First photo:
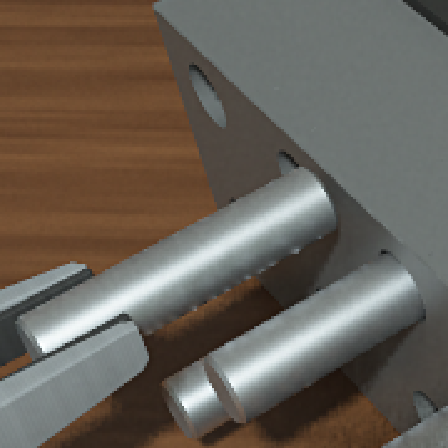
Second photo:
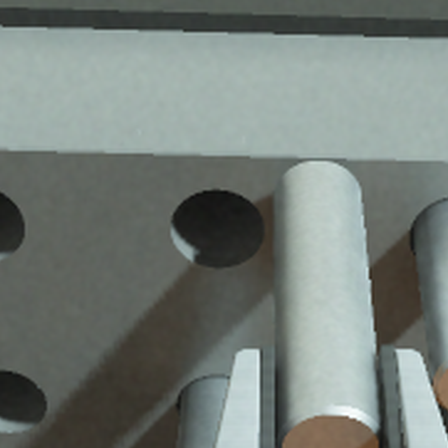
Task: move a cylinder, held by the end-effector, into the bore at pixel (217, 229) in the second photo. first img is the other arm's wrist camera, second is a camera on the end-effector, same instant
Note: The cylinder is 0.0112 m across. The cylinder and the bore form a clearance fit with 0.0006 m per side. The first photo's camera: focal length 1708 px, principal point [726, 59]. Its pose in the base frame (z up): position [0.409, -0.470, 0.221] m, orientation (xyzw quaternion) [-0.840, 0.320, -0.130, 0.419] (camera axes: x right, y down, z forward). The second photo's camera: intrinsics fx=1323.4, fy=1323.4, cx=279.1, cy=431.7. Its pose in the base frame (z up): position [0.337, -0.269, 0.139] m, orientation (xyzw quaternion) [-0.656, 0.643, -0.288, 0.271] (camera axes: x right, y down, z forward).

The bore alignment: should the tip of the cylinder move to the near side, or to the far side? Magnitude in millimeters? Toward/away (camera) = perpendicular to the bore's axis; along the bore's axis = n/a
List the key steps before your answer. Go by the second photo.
The second photo: tip at [316, 195], bore at [217, 229]
The first photo: tip at [320, 197], bore at [298, 184]
Let g be the gap along the axis, d the offset away from the second photo's camera, and s the offset to the right in the second photo
s ≈ 12.8 mm
In the second photo it looks -5.1 mm out along the axis: 0.57 g + 0.82 d - 0.05 s = -5.1
In the first photo it looks -2.0 mm out along the axis: 0.97 g + 0.17 d - 0.2 s = -2.0
Solving: g = 1.7 mm, d = -6.7 mm
Final answer: Far side, 6.7 mm

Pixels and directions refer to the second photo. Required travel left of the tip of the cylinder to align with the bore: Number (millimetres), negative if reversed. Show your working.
Tip at [316, 195], bore at [217, 229]
Gap along the axis ≈ 1.7 mm
Pushed straight in, it lands at [316, 188]
Its miss has a component of 98.4 px right
Scale that way ≈ 7.72 px/mm
Offset = 98.4 / 7.72 = 12.7 mm
Final answer: 12.7
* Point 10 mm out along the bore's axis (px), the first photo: [242, 213]
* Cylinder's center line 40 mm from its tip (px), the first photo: [75, 331]
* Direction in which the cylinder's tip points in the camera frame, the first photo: [0.75, -0.44, 0.50]
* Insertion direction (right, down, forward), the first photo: [0.76, -0.43, 0.49]
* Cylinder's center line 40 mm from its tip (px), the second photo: [328, 408]
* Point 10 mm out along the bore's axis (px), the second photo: [215, 275]
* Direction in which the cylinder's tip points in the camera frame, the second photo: [-0.01, -0.69, 0.73]
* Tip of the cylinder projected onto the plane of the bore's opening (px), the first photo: [330, 191]
